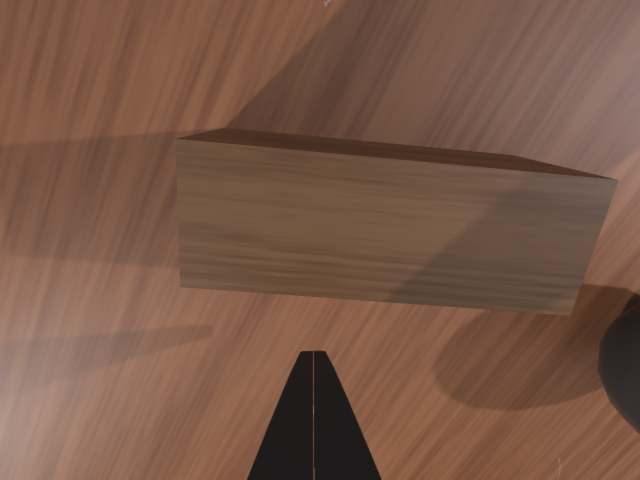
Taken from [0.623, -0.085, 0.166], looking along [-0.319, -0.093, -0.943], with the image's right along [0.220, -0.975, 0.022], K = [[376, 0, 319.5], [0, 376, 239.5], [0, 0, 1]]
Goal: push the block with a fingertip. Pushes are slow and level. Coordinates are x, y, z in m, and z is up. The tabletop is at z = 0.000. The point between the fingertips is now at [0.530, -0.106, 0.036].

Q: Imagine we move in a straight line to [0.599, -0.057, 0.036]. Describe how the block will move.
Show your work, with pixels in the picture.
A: The push goes from [313, 355] to [214, 161].
In the picture, it goes mostly up.
The center of mass is at [375, 209]. Projected to the push's height, it's at [377, 213].
The push's line passes left of the center of mass.
Pushing up, left of the center of mass, turns it clockwise.
Answer: It slides, and turns clockwise by about 30° (seen from above).

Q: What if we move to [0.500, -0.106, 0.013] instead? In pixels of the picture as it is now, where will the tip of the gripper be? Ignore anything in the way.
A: [300, 375]

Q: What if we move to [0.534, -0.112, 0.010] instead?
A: [326, 316]

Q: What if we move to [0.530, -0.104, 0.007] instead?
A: [308, 317]
